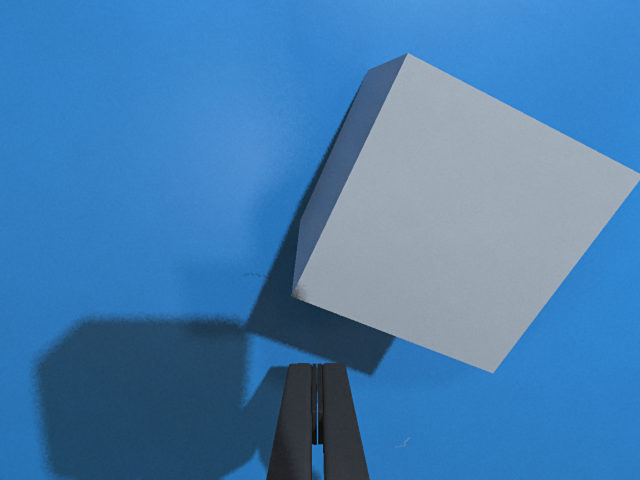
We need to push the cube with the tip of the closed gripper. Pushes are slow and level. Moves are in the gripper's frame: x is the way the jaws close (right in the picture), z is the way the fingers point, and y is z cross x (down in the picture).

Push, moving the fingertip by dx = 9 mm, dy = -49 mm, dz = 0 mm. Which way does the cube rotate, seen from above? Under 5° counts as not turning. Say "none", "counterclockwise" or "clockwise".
clockwise

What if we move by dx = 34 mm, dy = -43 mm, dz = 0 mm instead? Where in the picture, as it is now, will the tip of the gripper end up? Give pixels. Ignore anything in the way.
(488, 201)

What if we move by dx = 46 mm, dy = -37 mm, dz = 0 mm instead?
(545, 229)

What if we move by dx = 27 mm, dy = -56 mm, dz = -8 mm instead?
(483, 137)

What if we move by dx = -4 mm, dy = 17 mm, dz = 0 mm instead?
(303, 434)

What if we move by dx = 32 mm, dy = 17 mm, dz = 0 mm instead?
(442, 431)
